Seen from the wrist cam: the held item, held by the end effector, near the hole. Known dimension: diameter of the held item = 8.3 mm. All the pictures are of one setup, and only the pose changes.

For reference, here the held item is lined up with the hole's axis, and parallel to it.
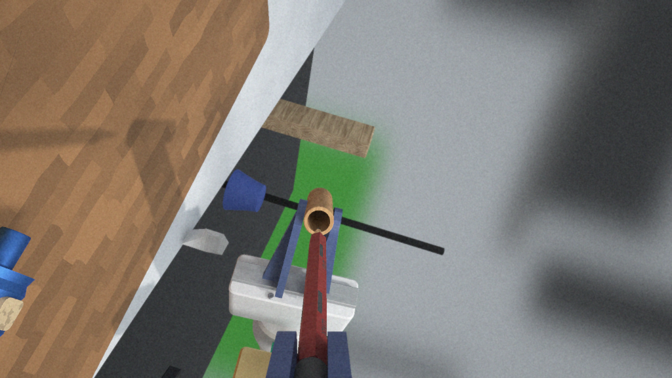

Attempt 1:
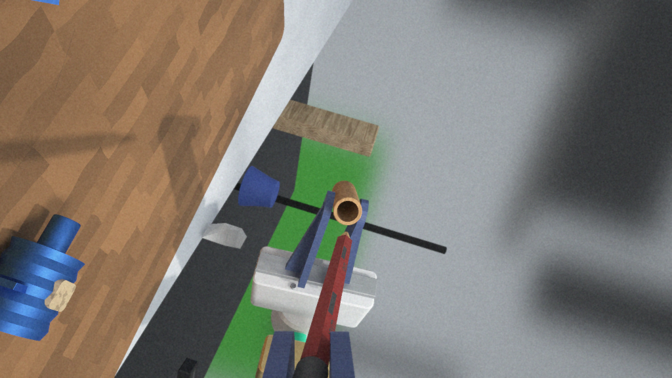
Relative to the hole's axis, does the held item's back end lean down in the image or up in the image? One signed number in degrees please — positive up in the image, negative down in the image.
1

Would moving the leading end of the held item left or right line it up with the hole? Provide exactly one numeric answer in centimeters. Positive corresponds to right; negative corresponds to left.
0.19

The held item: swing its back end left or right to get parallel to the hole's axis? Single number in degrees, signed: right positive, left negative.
7

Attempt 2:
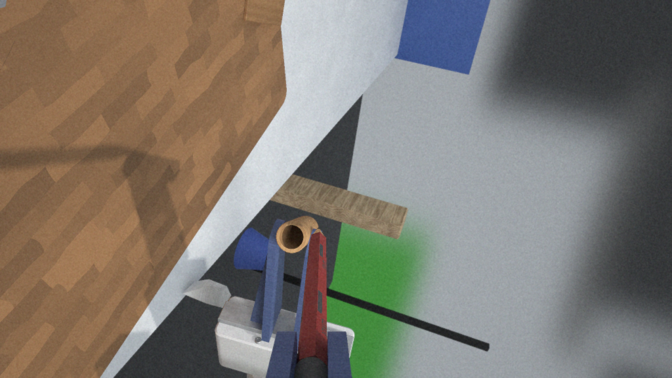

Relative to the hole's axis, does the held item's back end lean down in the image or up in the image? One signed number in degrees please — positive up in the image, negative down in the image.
-12

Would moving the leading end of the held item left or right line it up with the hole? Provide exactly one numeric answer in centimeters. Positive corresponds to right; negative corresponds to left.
-1.43

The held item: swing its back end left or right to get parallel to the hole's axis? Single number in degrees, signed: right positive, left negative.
-5

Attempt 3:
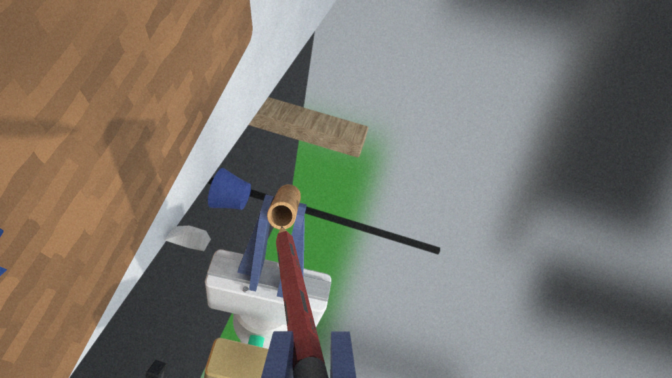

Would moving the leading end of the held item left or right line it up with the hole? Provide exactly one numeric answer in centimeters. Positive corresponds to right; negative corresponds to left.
-0.23

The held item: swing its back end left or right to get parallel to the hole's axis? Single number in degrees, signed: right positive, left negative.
-8

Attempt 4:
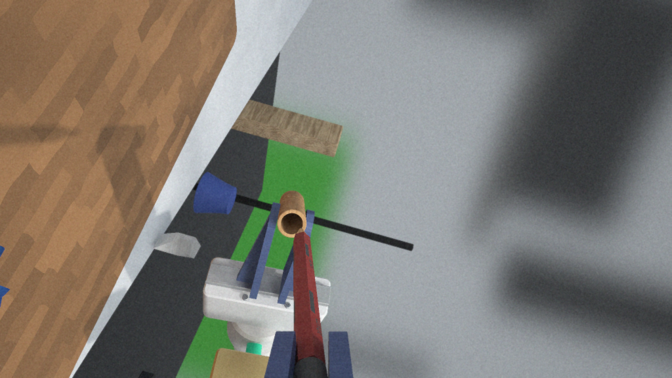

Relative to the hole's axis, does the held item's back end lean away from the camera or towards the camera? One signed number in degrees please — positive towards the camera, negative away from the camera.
0

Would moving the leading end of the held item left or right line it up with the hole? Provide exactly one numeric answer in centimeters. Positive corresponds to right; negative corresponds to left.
-0.48

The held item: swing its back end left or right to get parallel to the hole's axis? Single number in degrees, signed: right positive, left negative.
0

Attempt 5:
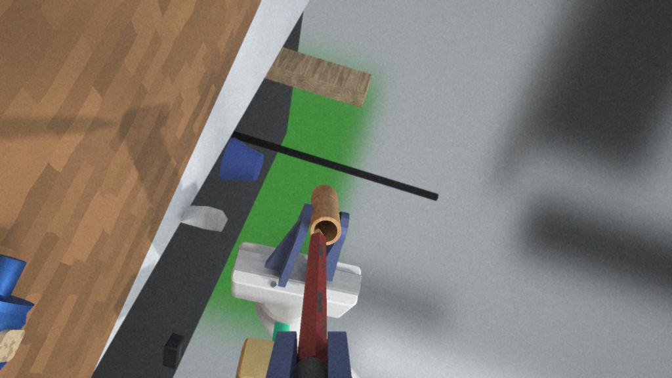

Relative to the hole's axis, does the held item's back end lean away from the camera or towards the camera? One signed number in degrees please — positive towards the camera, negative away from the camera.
7

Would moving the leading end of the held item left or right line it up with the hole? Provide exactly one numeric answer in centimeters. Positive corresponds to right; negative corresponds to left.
0.38

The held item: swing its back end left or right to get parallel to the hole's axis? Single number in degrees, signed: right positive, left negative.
1

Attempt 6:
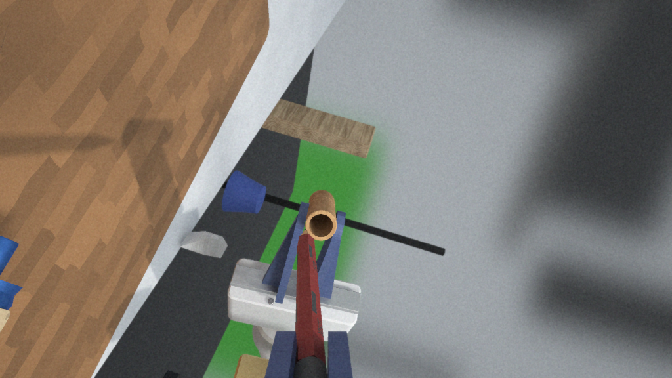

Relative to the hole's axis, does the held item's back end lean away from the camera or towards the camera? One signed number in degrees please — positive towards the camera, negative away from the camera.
1

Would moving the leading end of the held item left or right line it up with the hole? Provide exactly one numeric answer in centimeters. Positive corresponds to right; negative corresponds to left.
0.79

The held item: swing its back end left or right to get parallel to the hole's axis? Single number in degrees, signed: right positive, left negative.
-3
